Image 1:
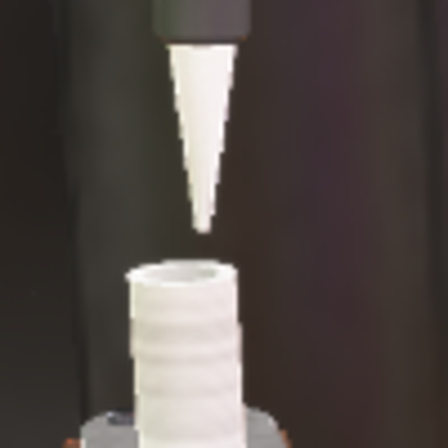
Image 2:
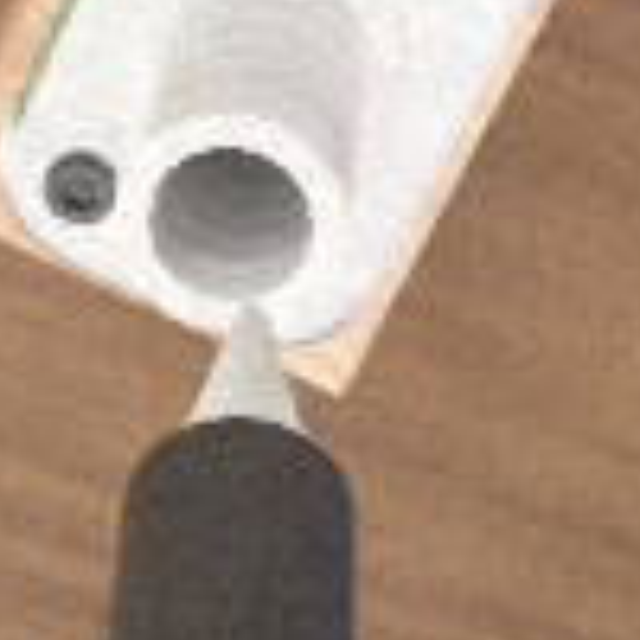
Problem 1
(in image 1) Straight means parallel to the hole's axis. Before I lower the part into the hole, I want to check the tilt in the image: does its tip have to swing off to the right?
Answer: Yes
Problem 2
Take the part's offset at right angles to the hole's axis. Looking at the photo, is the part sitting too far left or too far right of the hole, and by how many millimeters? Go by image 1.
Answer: Too far right, 2.7 mm
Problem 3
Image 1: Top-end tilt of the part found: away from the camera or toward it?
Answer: The top end is tilted 2° away from the camera.
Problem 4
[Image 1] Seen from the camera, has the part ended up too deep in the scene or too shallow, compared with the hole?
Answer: Too shallow
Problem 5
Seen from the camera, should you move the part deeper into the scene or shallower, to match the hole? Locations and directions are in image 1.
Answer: Deeper
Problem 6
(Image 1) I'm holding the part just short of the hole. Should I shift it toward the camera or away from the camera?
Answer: I should shift it away from the camera.
